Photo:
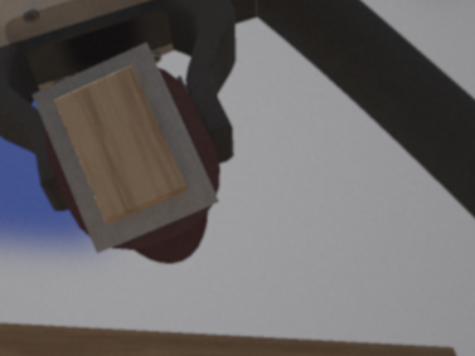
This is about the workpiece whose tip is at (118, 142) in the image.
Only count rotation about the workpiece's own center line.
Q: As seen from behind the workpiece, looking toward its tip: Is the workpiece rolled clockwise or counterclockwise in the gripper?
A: Clockwise
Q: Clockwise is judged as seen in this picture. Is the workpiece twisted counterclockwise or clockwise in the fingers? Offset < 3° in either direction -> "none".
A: Counterclockwise
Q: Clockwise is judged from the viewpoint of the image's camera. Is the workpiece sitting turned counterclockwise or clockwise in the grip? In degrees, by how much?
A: 6° counterclockwise
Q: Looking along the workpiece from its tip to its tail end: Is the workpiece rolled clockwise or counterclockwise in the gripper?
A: Counterclockwise
